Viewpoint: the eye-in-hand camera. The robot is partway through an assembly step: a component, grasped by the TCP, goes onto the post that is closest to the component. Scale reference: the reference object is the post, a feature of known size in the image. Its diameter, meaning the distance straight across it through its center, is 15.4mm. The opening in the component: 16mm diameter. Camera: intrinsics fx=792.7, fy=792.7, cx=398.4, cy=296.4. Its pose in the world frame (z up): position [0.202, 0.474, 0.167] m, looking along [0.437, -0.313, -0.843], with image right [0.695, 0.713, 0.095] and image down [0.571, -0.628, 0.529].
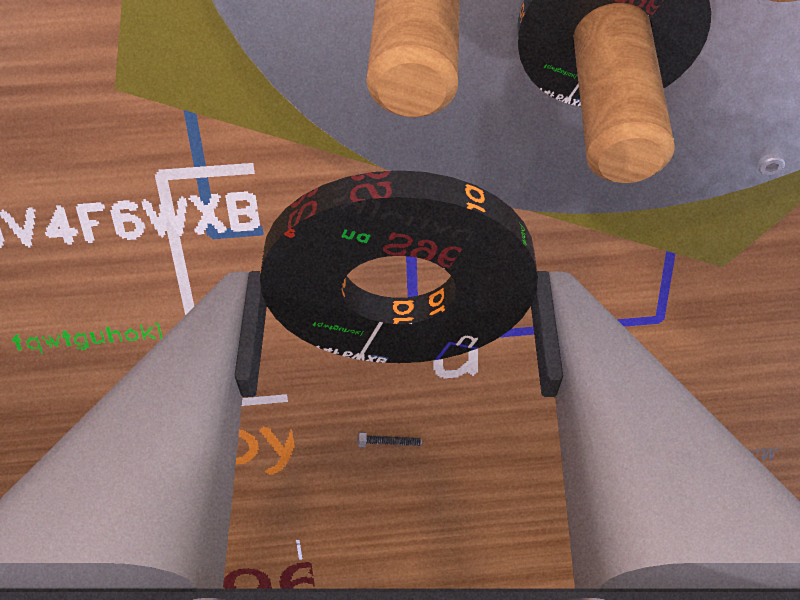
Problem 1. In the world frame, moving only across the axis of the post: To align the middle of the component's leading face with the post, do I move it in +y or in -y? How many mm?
0.8 mm +y
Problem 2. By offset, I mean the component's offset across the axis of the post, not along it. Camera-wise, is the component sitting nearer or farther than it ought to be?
farther
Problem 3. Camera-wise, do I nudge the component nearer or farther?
nearer
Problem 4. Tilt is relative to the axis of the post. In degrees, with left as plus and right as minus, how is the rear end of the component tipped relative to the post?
-3°
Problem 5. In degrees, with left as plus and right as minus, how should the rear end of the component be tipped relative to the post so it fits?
+3°
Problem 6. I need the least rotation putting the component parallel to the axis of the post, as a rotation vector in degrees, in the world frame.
[3, -1, -1]
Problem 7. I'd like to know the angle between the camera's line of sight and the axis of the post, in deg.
41
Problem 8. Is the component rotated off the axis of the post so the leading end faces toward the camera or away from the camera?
Away
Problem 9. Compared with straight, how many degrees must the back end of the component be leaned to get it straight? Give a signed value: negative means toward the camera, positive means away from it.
+2°
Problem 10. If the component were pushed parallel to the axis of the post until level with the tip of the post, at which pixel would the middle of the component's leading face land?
(410, 95)
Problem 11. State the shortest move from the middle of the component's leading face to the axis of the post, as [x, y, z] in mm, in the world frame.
[-0.6, 0.8, 0.5]
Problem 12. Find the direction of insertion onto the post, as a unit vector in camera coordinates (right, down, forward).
[0.05, -0.82, 0.56]
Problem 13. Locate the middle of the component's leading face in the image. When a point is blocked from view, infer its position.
(398, 264)
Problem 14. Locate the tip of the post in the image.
(411, 90)
